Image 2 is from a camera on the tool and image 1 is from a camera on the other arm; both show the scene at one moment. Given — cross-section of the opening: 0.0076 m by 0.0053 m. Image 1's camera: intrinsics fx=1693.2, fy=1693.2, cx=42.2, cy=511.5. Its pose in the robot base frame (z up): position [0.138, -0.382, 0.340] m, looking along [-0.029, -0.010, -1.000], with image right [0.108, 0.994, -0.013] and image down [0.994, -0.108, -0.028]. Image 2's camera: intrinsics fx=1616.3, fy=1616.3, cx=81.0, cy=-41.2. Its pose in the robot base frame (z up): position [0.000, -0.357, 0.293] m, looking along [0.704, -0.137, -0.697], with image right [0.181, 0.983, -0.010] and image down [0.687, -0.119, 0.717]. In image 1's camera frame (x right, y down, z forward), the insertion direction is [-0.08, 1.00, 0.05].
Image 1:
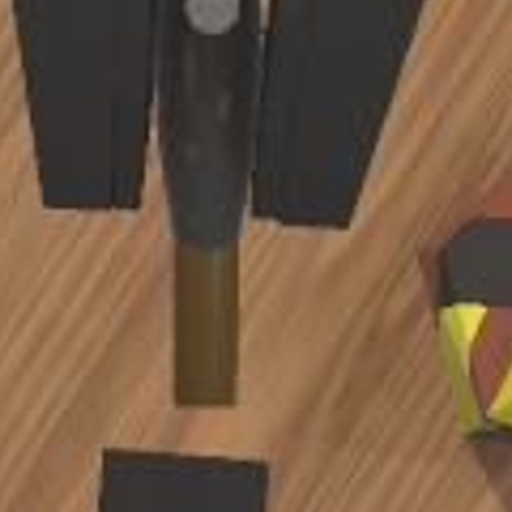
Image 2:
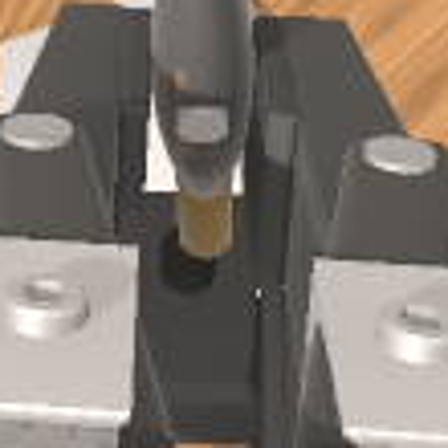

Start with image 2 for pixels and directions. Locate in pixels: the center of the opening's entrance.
[187, 259]

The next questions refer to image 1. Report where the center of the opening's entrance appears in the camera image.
[182, 454]

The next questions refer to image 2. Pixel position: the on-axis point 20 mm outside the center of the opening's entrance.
[201, 144]

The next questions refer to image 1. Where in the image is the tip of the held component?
[204, 405]

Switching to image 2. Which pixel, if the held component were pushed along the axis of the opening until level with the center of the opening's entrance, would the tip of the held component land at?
[202, 245]

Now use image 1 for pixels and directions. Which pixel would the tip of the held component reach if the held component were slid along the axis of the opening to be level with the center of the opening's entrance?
[200, 456]

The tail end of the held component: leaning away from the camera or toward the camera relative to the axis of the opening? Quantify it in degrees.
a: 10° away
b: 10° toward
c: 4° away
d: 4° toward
d

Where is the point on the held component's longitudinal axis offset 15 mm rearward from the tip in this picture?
[206, 216]

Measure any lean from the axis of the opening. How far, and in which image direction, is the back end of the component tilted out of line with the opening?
4° to the left

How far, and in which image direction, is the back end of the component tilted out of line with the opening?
4° to the left

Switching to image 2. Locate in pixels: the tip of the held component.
[205, 224]

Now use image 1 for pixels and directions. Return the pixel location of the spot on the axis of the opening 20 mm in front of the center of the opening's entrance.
[203, 202]

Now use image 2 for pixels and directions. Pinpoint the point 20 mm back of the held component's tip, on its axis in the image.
[203, 116]

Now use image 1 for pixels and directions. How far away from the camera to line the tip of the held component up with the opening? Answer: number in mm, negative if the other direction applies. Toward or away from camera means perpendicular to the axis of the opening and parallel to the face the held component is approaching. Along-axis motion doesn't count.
-2

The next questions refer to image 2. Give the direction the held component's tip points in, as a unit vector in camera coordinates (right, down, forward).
[0.07, 0.59, 0.80]
